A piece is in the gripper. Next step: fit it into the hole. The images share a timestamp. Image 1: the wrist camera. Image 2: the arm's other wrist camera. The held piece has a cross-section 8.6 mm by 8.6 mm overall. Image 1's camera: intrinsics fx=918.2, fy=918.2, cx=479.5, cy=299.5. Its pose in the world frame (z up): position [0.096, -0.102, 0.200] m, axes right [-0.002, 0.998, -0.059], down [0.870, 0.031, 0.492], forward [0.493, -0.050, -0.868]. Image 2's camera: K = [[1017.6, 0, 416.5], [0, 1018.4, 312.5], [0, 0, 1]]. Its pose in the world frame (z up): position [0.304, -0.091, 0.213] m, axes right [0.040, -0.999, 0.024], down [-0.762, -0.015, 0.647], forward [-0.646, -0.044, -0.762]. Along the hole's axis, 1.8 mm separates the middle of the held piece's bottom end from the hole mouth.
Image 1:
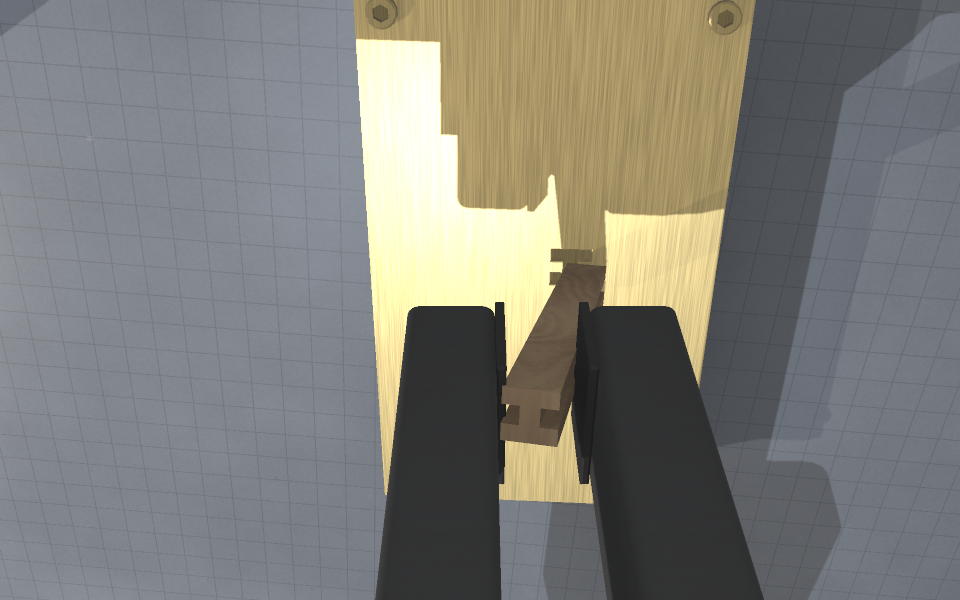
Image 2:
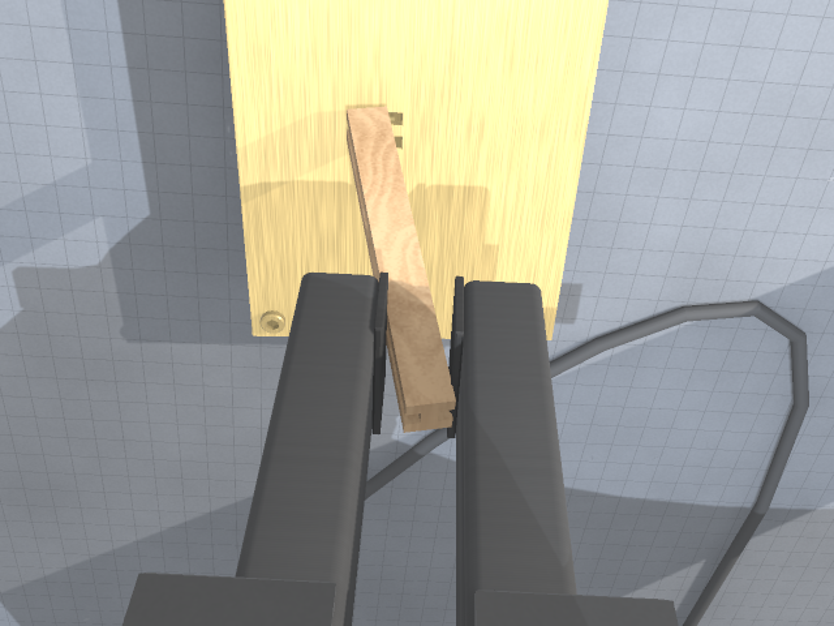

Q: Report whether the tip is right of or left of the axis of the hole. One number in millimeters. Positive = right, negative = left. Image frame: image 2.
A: -3.4
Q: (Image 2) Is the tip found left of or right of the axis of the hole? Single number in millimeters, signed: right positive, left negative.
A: -3.4
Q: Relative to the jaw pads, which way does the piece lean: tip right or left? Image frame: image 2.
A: Left
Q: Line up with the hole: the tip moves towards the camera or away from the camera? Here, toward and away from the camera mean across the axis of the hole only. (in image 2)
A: Away
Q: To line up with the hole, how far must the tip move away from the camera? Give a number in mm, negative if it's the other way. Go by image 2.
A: 2.8
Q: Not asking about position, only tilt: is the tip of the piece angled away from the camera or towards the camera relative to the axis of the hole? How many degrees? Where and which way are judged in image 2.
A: Towards, 13°
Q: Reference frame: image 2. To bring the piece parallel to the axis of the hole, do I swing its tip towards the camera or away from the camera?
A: Away
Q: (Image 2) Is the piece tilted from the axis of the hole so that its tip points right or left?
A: Left
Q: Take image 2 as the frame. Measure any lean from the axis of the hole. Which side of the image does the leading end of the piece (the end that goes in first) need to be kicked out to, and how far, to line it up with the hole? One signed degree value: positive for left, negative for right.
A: -9°
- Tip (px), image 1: [585, 283]
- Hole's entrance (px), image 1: [570, 267]
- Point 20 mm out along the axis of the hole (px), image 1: [573, 313]
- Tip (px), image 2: [366, 123]
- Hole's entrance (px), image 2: [381, 130]
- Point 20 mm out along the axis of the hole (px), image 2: [381, 181]
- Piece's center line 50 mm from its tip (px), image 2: [405, 305]
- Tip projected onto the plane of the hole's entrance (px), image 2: [366, 118]
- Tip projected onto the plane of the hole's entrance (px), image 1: [585, 279]
